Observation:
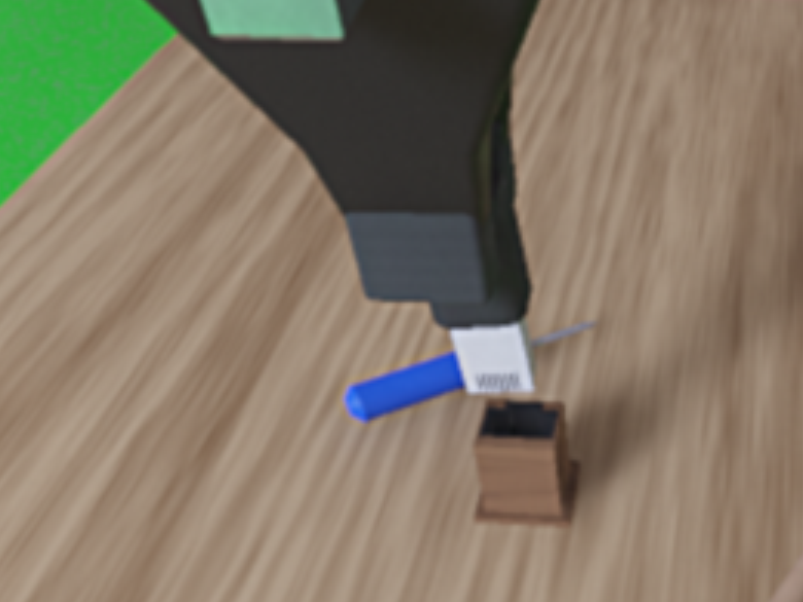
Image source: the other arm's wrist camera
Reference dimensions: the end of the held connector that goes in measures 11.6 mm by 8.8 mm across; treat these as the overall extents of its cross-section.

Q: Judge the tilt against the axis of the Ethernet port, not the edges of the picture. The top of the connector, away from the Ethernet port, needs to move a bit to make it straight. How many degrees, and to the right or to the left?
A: 5° to the right
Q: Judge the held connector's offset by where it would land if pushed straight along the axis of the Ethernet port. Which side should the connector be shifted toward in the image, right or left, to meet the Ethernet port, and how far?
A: Right, 1.8 mm
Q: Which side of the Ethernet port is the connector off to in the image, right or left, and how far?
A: Left, 1.8 mm
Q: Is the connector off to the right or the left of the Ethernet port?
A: It's off to the left.
